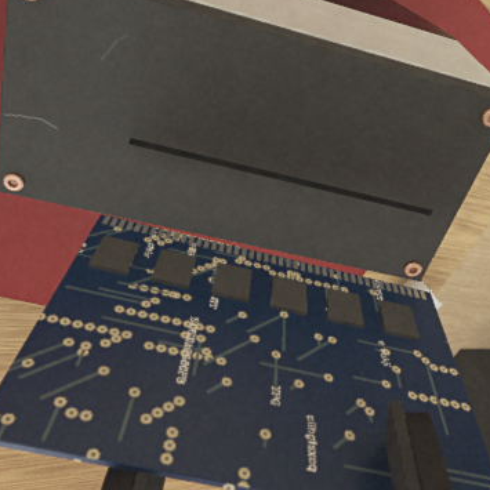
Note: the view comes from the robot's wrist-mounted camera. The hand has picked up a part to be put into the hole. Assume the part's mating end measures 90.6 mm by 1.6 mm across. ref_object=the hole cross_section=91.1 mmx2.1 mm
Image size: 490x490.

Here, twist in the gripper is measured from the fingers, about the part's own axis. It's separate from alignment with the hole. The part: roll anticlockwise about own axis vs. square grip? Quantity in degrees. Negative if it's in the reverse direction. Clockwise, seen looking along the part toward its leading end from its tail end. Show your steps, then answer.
Across its leading end, its midline runs from (109, 218) to (421, 292)
Square in the fingers, that would run from (109, 256) to (432, 256)
So it's rolled about 16° clockwise
So: -16

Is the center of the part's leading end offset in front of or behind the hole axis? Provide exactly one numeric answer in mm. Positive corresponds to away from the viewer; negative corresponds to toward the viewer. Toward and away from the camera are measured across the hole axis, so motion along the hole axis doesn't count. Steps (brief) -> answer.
Leading end at (270, 256), hole at (288, 178)
Gap along the axis ≈ 20.2 mm
Pushed straight in, it lands at (269, 213)
Its miss has a component of 33.4 px away from the viewer
Scale that way ≈ 2.87 px/mm
Offset = 33.4 / 2.87 = 11.6 mm
So: +11.6

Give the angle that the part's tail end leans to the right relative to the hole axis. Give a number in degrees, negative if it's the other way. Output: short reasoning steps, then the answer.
Leading end at (270, 256)
50 mm back along its center line: (262, 414)
If it were straight, that would be at (274, 427)
The difference has a component of 10.8 px to the left
At about 5.38 px/mm, that's 10.8 / 5.38 = 2.0 mm
Its tail end leans asin(2.0 / 50) = 2° that way, so its leading end points to the right
So: -2

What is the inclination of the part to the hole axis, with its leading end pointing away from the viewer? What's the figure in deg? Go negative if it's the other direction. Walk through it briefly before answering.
If it were straight, the part would be seen about 39° from end-on
It's seen about 35° from end-on
Its tail end leans 39 - 35 = 4° toward the viewer, so its leading end points away from the viewer
So: +4

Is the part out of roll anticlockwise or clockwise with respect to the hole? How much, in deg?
1° anticlockwise

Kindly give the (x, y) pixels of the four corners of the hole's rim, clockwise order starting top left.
(136, 139), (427, 209), (425, 214), (135, 145)

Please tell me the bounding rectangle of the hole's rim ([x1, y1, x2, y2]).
[135, 139, 427, 214]

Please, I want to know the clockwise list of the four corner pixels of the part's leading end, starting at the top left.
(109, 215), (422, 290), (420, 294), (108, 221)

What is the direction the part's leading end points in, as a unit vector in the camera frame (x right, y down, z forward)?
[0.00, -0.42, 0.91]
